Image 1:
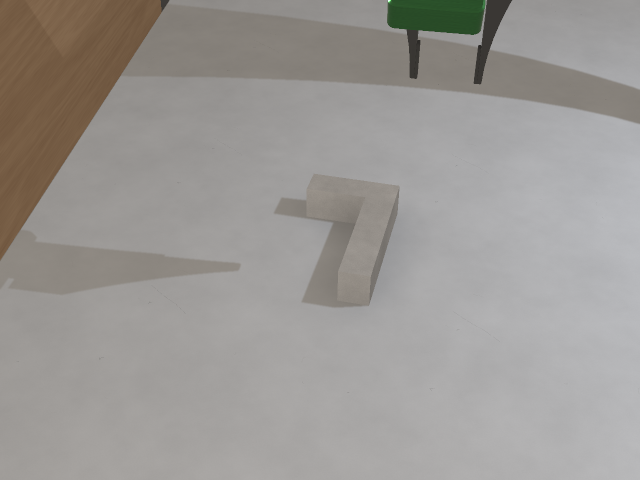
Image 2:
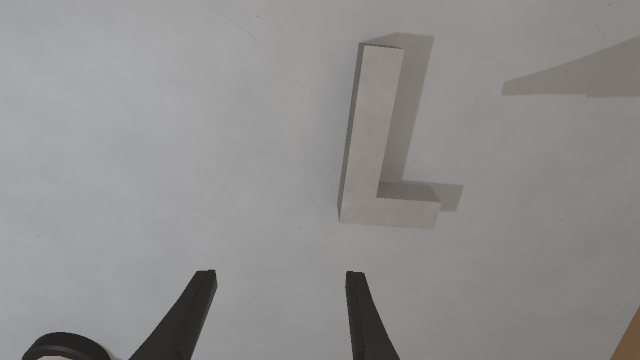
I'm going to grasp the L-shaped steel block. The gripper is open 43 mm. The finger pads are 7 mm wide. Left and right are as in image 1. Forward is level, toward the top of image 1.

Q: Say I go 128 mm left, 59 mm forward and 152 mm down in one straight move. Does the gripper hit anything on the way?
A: No
